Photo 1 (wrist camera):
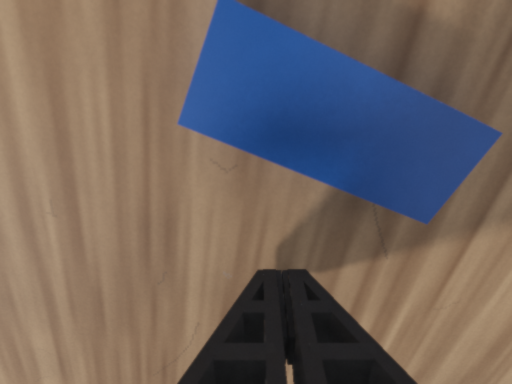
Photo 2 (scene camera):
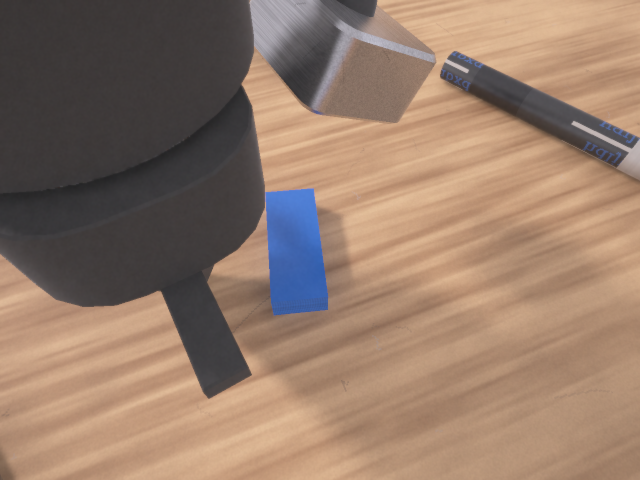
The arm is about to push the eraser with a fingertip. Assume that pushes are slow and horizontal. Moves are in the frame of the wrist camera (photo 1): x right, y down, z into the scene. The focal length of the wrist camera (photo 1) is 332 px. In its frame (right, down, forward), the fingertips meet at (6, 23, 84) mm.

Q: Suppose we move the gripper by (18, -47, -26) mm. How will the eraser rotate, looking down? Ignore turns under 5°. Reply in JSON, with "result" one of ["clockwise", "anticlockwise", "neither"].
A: {"result": "anticlockwise"}

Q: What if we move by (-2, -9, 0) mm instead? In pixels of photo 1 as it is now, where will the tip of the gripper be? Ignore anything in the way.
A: (273, 245)

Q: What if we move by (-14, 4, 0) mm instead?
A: (224, 298)

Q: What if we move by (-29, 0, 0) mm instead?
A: (164, 282)
